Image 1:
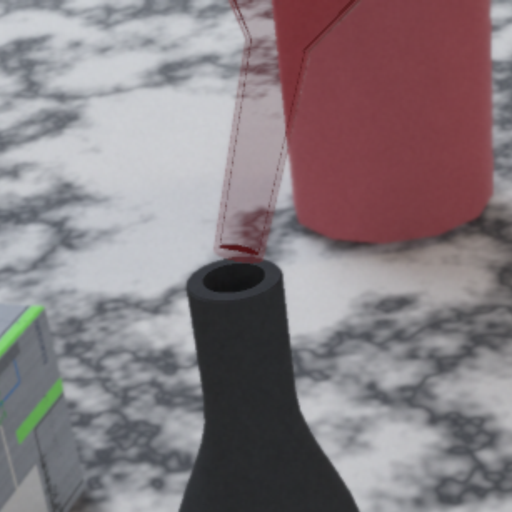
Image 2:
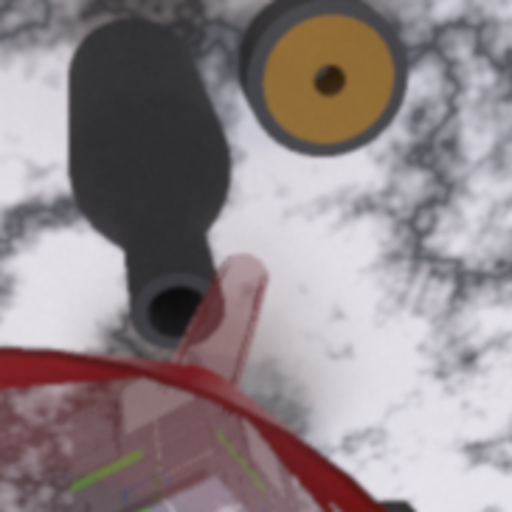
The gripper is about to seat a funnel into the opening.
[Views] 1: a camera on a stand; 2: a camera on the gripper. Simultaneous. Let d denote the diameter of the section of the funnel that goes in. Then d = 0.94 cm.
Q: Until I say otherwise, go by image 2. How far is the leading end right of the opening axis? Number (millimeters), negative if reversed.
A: 11.5
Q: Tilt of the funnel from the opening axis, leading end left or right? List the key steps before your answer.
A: Leading end at [243, 275]
30 mm back along its center line: [197, 393]
If it were straight, that would be at [284, 405]
The difference has a component of 81.6 px left
At about 8.26 px/mm, that's 81.6 / 8.26 = 9.9 mm
Its rear end leans asin(9.9 / 30) = 19° that way, so its leading end points right
So: right
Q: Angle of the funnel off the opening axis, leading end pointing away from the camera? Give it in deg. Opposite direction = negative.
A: 7
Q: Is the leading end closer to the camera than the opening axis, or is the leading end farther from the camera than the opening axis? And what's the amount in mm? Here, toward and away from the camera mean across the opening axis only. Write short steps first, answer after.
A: Image 2: leading end at [243, 275], opening at [178, 312]
Image 1: leading end at [238, 255], opening at [233, 277]
Let g be the gap along the axis, d the offset away from image 2's camera, and s the offset to the right in image 2
s ≈ 11.5 mm
In image 2 it looks -3.5 mm out along the axis: 0.56 g + 0.82 d - 0.06 s = -3.5
In image 1 it looks 3.3 mm out along the axis: 0.89 g + 0.3 d - 0.34 s = 3.3
Solving: g = 12.0 mm, d = -11.6 mm
So: closer, 11.6 mm
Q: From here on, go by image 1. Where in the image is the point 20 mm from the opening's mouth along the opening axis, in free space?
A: [218, 164]
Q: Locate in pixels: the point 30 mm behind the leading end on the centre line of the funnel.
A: [276, 50]
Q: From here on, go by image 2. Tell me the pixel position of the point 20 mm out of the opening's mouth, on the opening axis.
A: [191, 386]
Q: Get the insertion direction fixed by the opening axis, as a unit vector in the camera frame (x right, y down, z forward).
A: [0.00, -0.56, 0.83]
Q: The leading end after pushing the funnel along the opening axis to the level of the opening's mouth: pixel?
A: [231, 237]
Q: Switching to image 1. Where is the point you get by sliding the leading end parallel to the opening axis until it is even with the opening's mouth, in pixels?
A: [247, 324]
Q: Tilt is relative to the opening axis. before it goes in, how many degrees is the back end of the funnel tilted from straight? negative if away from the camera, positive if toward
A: -10°
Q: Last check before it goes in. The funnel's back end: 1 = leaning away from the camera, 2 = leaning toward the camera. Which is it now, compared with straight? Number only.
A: 1
